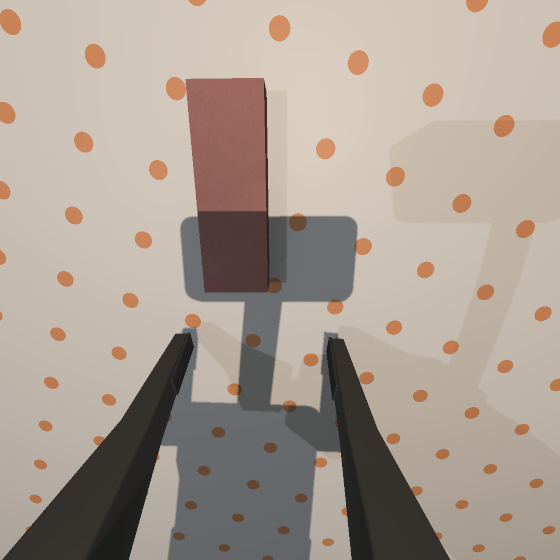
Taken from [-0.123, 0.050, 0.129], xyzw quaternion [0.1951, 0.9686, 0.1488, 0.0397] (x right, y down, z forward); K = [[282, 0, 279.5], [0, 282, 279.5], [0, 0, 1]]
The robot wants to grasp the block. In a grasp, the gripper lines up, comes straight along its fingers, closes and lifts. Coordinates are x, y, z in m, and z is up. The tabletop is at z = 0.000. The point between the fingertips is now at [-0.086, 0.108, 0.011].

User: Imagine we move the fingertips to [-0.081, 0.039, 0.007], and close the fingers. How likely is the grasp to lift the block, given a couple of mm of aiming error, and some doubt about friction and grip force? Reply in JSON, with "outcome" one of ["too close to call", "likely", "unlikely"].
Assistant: {"outcome": "unlikely"}
